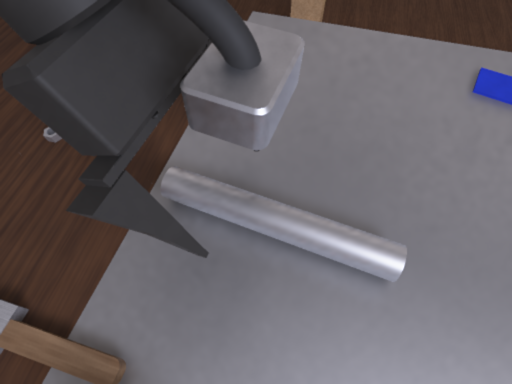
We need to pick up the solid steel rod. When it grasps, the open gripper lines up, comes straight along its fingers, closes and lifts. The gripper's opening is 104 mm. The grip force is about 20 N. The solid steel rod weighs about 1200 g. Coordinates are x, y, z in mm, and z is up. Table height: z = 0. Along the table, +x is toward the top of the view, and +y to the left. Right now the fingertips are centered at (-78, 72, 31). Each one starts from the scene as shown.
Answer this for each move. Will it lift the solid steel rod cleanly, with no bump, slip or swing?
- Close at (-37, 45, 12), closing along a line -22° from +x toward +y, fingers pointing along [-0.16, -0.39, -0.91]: No
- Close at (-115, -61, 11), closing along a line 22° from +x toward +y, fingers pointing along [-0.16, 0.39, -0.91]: No
